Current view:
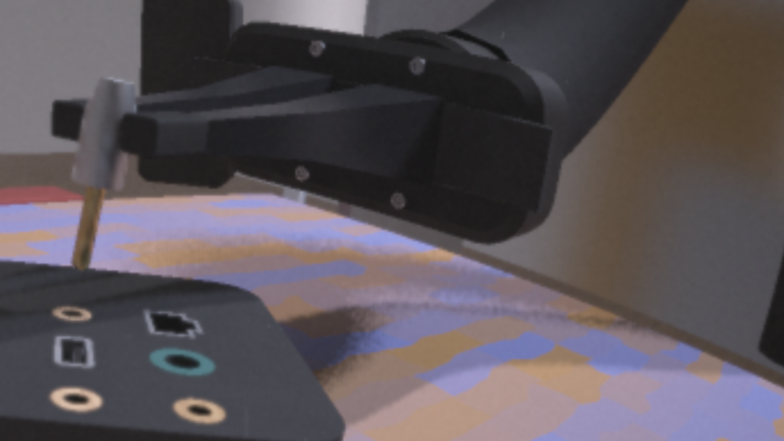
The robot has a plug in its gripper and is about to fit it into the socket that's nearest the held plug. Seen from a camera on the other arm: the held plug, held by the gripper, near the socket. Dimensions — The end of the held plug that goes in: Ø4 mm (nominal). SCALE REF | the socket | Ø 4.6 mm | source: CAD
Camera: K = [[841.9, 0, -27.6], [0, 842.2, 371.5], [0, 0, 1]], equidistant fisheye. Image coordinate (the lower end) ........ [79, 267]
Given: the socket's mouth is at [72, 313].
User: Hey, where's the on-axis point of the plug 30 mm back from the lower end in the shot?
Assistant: [108, 125]

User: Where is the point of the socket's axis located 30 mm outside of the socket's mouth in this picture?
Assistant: [86, 173]

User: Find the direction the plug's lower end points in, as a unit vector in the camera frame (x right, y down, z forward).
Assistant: [-0.16, 0.91, 0.39]

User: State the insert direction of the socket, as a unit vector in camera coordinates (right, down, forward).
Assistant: [-0.06, 0.92, 0.40]

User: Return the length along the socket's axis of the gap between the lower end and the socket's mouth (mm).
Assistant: 10 mm

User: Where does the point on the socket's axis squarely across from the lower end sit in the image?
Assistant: [77, 268]

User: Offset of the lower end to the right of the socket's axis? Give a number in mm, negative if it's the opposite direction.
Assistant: 1

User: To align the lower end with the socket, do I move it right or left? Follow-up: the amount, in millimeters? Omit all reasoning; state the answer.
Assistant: left, 1 mm

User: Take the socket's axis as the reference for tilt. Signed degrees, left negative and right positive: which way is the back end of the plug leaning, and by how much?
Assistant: +5°

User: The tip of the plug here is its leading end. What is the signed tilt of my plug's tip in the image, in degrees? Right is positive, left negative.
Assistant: -5°
